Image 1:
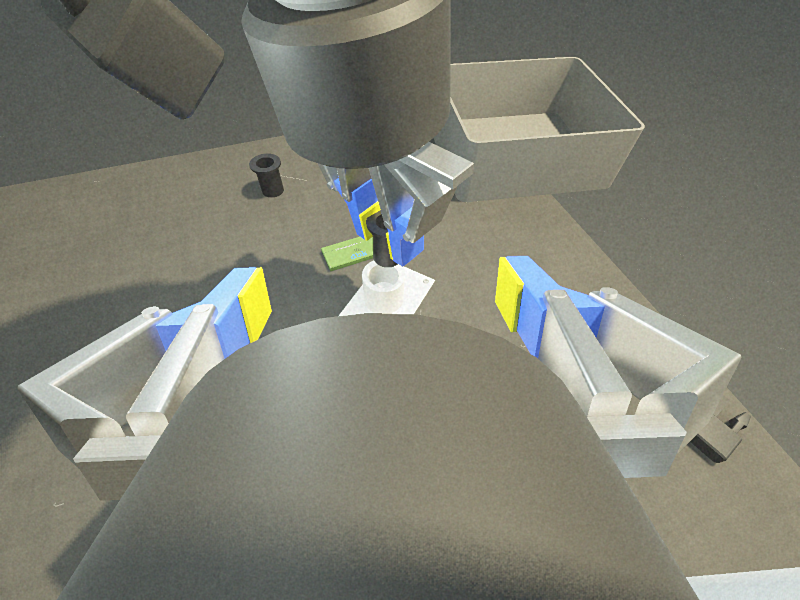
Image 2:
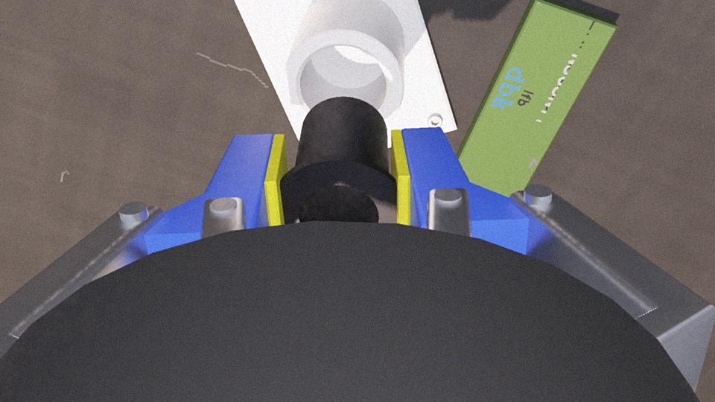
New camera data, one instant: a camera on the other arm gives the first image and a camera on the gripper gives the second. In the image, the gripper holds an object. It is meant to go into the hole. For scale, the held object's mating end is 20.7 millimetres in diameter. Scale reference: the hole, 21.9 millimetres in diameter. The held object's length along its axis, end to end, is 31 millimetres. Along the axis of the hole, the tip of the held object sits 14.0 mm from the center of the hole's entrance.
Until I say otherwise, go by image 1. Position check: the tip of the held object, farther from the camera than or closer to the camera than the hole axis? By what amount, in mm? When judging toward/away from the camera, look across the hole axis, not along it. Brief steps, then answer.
Image 1: tip at [387, 256], hole at [383, 274]
Image 2: tip at [344, 134], hole at [342, 88]
Let g be the gap along the axis, d the offset away from image 1's camera, and s the offset to the right in image 1
s ≈ 3.0 mm
In image 1 it looks 12.2 mm out along the axis: 0.63 g + 0.77 d - 0.01 s = 12.2
In image 2 it looks 2.2 mm across the axis (right is positive): 0.85 d - 0.52 s = 2.2
Solving: g = 14.0 mm, d = 4.4 mm
Answer: Farther, 4.4 mm

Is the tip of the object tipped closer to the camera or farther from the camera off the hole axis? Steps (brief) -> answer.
If it were straight, the object would be seen about 42° from end-on
It's seen about 45° from end-on
Its back end leans 45 - 42 = 3° farther from the camera, so its tip points closer to the camera
Answer: Closer
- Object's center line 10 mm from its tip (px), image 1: [388, 246]
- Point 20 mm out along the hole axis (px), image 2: [336, 128]
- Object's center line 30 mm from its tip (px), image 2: [339, 213]
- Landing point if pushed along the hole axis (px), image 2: [348, 107]
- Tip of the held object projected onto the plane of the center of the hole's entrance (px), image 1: [387, 269]

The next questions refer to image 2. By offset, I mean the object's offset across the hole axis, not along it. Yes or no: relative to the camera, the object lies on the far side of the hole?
Yes

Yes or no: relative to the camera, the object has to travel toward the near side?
Yes
